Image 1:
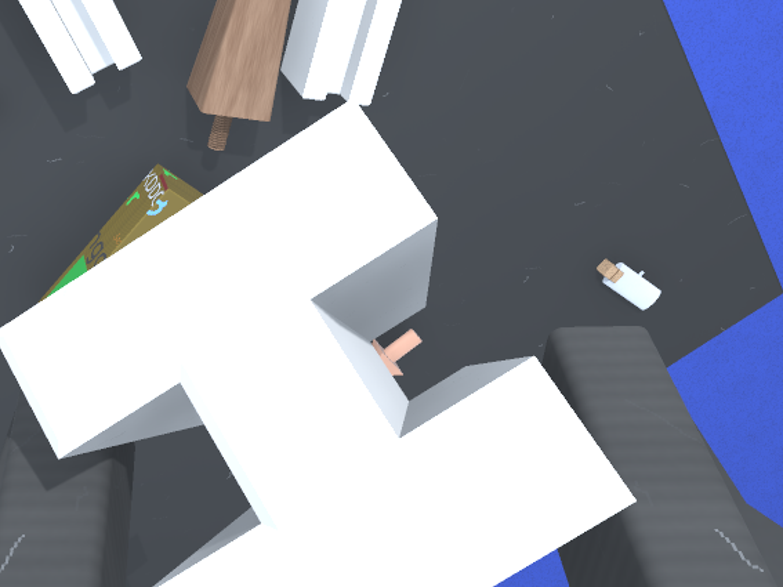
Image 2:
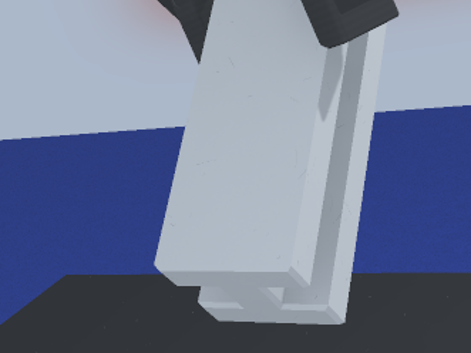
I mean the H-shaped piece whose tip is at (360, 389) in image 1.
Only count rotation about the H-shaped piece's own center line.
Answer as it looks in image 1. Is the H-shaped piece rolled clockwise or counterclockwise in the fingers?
counterclockwise
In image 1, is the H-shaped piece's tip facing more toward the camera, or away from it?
away
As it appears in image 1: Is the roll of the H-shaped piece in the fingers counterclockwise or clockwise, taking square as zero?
counterclockwise
